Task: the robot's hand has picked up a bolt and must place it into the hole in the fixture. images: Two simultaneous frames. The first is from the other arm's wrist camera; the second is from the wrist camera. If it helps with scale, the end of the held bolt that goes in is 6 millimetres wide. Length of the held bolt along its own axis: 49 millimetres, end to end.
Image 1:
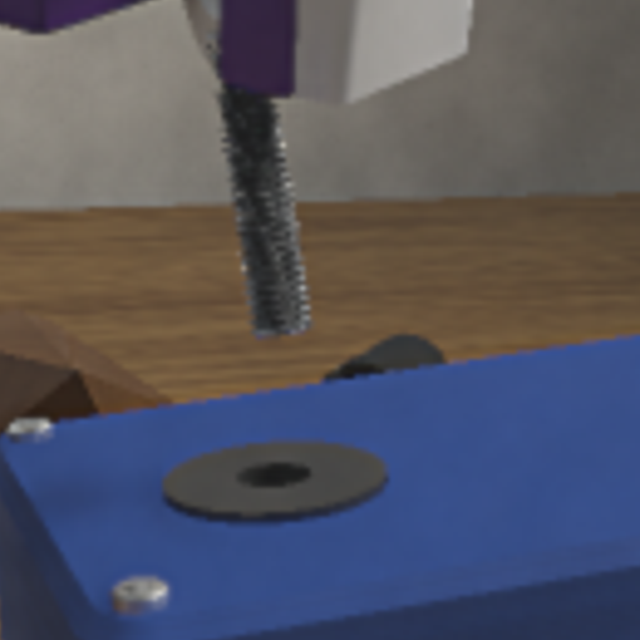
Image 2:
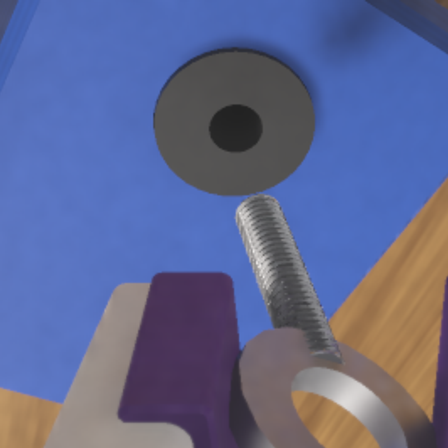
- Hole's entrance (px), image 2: (236, 129)
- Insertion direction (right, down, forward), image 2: [-0.20, -0.74, 0.64]
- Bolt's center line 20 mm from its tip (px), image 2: (298, 319)
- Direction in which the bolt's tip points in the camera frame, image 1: [0.16, 0.97, 0.16]
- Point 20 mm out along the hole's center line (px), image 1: (257, 265)
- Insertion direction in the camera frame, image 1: [0.09, 0.97, 0.23]
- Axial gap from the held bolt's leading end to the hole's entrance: 13 mm
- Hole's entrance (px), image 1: (273, 475)
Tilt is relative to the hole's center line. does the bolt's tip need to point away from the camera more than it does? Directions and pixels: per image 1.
yes
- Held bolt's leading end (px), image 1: (282, 330)
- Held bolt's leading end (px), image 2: (257, 212)
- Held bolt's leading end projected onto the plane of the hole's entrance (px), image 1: (292, 461)
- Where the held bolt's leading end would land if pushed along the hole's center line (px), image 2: (245, 154)
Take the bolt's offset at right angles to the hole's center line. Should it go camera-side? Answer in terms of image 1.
Yes.
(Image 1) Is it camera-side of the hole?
No.
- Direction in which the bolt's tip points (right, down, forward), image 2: [-0.29, -0.73, 0.62]
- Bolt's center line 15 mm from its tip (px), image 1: (258, 171)
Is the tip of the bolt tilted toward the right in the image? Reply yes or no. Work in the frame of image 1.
yes
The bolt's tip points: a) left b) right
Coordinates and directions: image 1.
b
